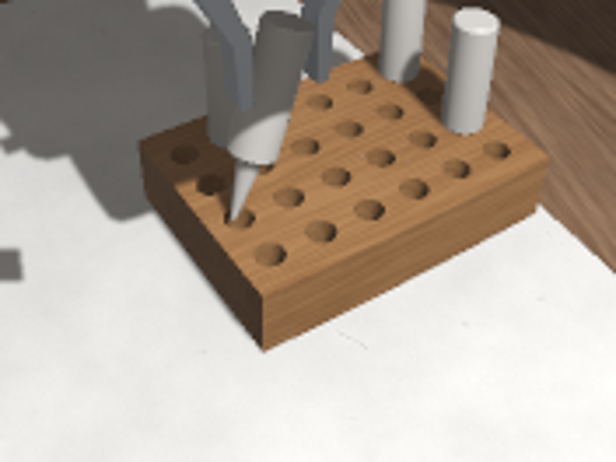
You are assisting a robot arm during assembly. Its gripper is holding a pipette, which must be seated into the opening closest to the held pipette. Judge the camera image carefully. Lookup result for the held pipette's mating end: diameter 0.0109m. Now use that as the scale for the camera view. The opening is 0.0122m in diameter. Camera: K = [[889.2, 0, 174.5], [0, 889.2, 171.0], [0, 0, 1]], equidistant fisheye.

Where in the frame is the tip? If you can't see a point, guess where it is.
(233, 218)
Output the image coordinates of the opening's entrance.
(239, 218)
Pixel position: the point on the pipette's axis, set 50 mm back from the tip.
(266, 101)
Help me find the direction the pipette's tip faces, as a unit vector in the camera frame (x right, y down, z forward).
[-0.20, 0.84, 0.51]
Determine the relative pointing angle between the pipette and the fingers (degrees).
19 degrees
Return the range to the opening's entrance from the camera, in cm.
33.8 cm
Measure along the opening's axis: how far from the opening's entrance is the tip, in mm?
2 mm
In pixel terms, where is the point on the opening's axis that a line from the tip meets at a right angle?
(238, 214)
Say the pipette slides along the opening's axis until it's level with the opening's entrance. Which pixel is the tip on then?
(233, 222)
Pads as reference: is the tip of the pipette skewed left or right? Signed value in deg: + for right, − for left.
-19
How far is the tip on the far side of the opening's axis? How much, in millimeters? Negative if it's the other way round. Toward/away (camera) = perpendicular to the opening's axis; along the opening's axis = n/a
-2
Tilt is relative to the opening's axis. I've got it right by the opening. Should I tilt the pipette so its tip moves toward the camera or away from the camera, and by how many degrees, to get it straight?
Tip away from the camera, 10°
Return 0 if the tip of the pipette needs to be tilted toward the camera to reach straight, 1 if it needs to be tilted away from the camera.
1
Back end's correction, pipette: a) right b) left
b
